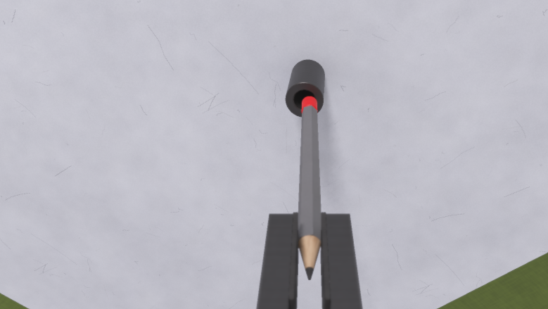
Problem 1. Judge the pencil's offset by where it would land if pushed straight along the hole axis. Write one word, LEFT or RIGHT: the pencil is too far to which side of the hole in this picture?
RIGHT
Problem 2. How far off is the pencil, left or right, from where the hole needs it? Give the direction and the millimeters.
3.2 mm right
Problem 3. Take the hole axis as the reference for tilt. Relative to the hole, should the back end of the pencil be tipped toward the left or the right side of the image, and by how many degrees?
Toward the left side, 2.7 degrees
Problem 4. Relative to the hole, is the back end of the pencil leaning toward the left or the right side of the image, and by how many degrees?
Toward the right side, 2.7 degrees
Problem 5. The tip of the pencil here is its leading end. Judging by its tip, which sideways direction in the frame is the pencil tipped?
Left
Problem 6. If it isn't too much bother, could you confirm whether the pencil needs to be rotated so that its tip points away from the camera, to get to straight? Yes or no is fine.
No
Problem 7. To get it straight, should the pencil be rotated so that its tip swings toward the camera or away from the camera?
Toward the camera
